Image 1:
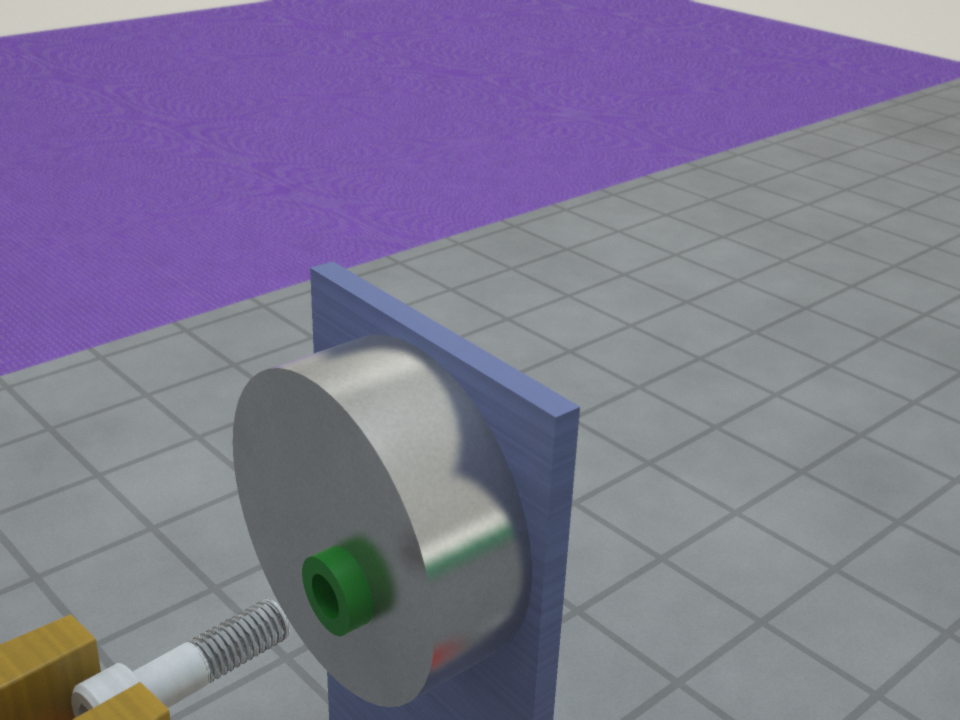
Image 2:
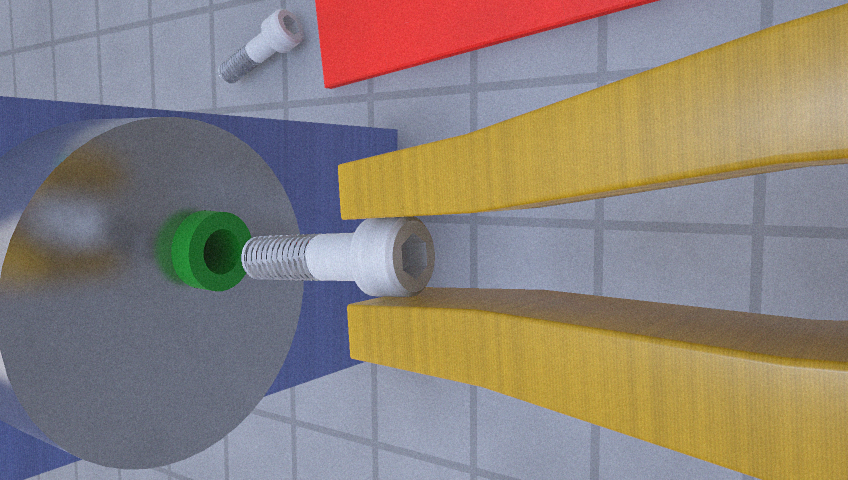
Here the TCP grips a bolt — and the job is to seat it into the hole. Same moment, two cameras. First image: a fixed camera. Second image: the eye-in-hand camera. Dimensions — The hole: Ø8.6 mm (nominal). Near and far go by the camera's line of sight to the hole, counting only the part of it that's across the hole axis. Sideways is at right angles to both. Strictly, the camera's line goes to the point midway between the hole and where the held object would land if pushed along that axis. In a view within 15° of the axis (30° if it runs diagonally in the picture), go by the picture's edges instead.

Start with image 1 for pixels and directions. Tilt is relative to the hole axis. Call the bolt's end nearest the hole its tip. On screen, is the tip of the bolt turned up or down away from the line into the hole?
up
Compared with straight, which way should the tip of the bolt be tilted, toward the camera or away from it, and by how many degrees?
Toward the camera, 5°
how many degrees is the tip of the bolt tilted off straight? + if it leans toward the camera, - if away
-5°
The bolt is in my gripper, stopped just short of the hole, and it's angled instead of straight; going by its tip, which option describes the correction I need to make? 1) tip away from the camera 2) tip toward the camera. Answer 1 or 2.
2
